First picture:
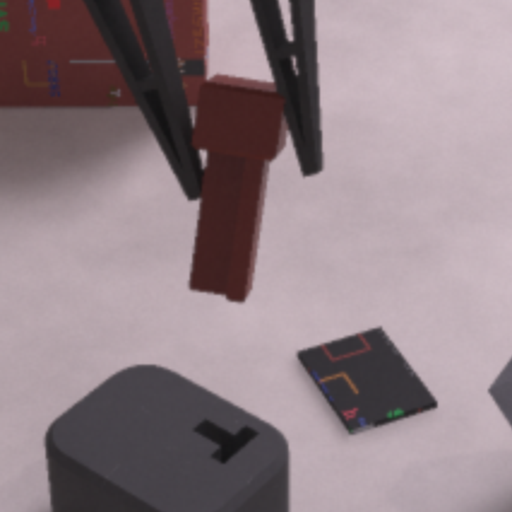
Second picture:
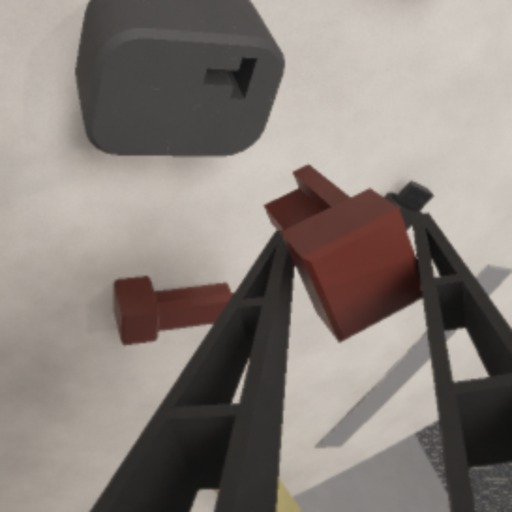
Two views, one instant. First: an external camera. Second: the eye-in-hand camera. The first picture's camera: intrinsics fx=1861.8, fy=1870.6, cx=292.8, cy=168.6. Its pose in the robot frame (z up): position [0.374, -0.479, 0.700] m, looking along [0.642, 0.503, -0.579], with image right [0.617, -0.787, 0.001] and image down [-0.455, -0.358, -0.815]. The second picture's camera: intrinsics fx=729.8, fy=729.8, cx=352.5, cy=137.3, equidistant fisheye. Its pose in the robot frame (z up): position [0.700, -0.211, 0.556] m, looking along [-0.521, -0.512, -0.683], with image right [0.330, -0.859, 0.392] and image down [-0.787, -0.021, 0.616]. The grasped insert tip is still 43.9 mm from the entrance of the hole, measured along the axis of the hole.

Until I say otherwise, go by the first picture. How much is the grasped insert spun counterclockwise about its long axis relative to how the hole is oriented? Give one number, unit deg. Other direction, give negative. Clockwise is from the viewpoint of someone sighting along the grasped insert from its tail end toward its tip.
30
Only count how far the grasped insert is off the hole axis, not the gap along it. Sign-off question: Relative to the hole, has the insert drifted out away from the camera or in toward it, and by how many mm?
In toward the camera, 3 mm
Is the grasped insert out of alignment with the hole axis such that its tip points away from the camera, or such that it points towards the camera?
Towards
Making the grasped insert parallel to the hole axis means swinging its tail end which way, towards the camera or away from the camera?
Towards
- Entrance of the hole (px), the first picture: (220, 436)
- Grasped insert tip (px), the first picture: (218, 292)
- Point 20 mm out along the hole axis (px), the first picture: (218, 368)
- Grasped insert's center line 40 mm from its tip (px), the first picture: (245, 104)
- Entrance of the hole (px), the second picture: (228, 77)
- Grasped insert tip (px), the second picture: (292, 200)
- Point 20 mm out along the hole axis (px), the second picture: (250, 125)
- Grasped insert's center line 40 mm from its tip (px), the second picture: (360, 269)
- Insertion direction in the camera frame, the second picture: [-0.39, -0.62, 0.68]
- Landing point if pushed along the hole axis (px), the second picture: (235, 85)
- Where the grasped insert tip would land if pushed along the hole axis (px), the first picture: (223, 446)
